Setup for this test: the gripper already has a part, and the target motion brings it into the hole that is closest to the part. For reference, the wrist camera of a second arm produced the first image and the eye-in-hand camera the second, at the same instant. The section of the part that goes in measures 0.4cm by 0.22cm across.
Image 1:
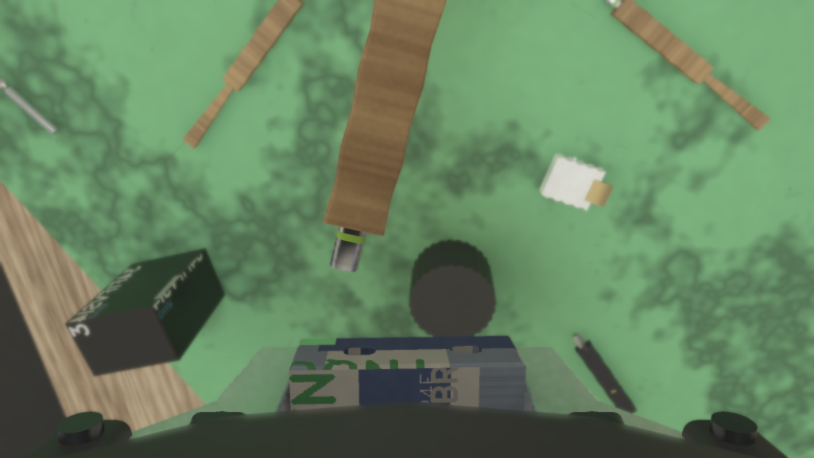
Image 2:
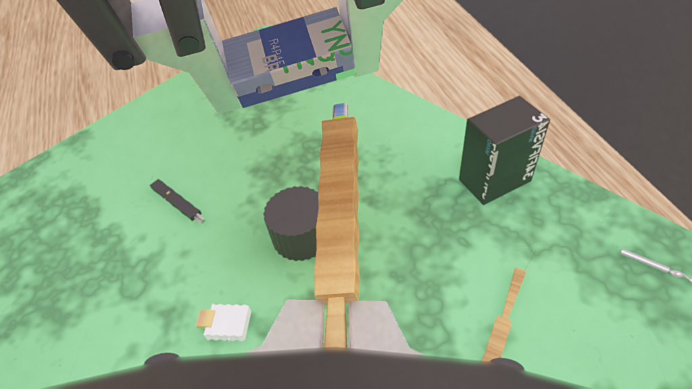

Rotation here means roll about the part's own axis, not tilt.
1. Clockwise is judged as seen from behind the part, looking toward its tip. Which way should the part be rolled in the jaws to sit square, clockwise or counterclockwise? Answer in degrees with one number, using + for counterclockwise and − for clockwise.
-12

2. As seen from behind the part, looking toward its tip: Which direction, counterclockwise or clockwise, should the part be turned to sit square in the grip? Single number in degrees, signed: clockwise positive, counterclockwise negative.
+12
